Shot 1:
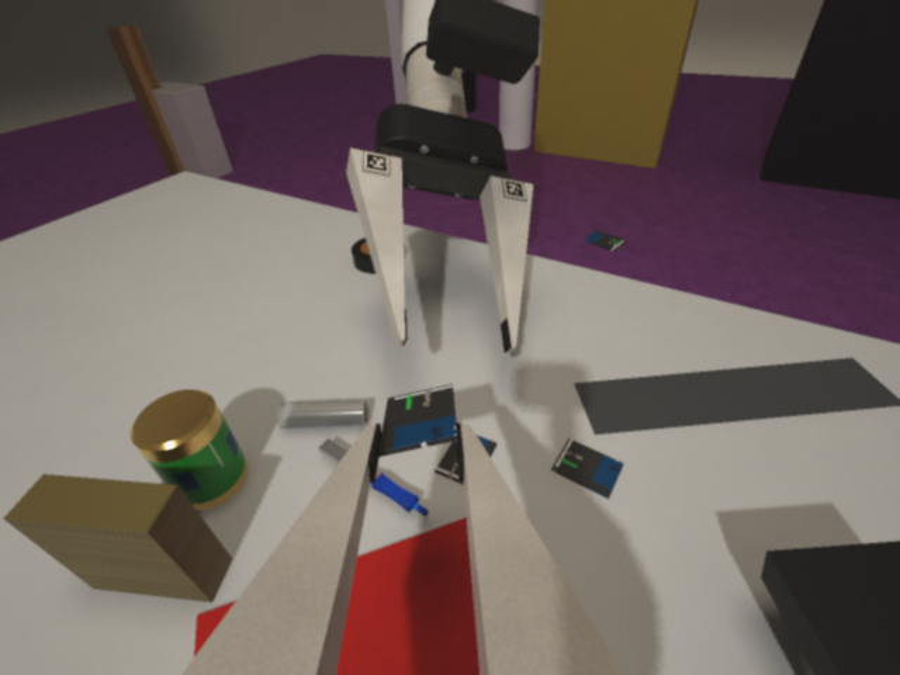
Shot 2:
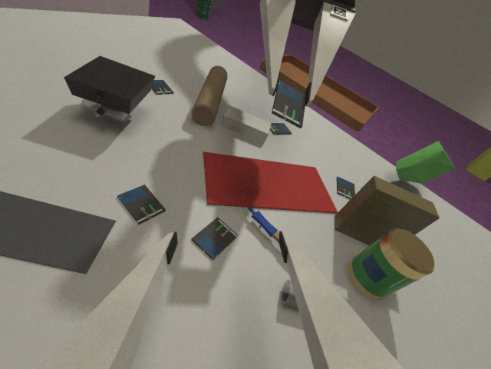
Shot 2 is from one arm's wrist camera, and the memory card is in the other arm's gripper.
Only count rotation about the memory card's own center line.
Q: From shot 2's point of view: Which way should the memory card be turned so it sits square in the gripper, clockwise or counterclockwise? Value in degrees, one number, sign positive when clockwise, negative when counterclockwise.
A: -14
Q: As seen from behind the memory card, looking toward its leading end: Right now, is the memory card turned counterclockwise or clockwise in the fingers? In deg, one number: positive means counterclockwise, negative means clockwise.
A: 14
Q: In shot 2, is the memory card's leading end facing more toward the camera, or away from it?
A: toward
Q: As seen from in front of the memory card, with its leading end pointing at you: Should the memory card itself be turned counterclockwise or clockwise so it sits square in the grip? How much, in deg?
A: 14° counterclockwise
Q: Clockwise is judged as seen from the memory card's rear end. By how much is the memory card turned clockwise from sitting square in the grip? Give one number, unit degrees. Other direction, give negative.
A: -14
